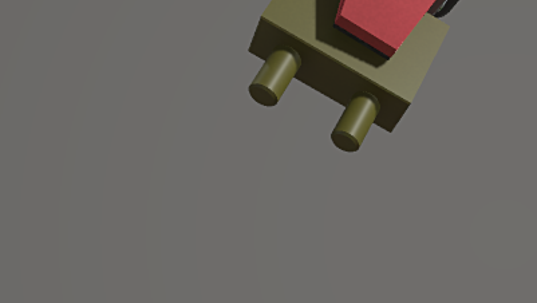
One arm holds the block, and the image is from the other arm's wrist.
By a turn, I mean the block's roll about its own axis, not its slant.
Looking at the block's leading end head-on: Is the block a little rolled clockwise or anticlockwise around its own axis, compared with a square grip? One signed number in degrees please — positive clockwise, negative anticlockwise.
-5.3
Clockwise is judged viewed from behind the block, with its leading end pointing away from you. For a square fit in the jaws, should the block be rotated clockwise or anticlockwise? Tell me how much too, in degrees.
Anticlockwise, 5.3 degrees
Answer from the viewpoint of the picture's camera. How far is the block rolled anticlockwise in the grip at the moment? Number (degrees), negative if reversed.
5.3
